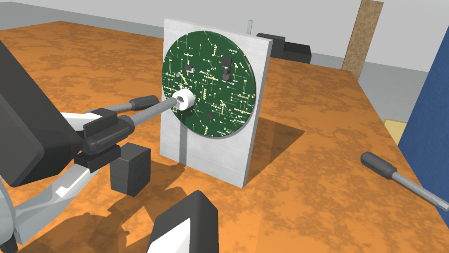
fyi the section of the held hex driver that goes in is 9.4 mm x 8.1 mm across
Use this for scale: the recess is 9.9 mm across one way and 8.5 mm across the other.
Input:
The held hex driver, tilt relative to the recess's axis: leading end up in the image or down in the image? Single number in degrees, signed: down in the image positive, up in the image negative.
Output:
-1
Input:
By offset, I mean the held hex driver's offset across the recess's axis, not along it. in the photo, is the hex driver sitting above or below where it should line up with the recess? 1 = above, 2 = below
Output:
1
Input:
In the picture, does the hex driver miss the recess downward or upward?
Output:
It misses upward in the picture.
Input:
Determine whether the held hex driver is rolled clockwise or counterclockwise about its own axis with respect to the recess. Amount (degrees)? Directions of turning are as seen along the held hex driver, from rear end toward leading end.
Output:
Can't tell exactly from this view: probably between 3° clockwise and 30° counterclockwise. A closer look or another angle would help.
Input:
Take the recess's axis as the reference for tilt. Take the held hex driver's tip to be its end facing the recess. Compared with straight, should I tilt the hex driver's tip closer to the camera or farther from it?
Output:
Closer to the camera.
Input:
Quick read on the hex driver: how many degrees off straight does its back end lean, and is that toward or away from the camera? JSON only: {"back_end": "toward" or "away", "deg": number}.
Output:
{"back_end": "toward", "deg": 2}
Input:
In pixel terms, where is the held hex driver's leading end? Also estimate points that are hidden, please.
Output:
(173, 101)
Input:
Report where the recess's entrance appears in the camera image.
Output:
(179, 101)
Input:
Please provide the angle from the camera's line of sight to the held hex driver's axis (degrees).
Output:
39
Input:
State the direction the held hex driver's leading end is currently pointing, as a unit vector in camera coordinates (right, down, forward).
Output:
[0.42, -0.35, 0.84]
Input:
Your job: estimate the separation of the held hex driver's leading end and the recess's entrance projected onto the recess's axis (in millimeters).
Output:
3.6
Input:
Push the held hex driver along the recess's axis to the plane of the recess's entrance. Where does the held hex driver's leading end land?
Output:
(175, 100)
